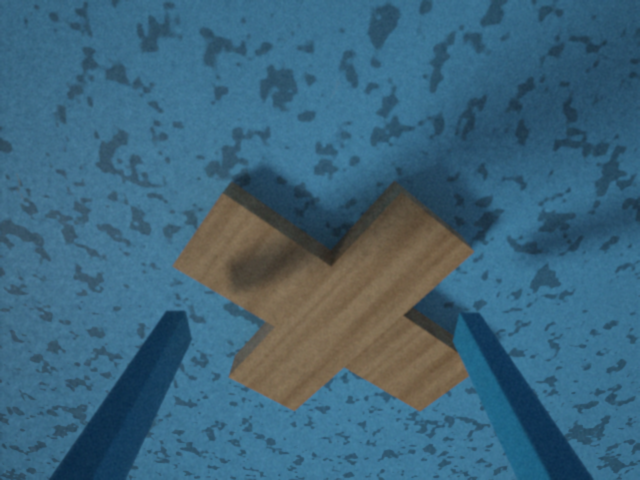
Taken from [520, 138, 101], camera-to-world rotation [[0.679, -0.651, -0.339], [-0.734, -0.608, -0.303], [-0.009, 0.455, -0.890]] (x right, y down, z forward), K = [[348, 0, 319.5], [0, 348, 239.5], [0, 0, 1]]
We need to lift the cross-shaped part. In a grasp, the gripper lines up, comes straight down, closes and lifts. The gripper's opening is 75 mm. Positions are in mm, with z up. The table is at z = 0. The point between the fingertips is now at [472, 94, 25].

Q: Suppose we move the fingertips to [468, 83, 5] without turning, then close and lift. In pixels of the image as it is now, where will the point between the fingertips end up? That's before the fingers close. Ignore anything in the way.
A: [337, 311]

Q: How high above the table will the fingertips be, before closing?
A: 5 mm

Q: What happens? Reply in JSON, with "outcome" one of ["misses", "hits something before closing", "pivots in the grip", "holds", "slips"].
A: {"outcome": "holds"}

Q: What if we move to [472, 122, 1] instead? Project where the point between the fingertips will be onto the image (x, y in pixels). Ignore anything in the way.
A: [255, 227]
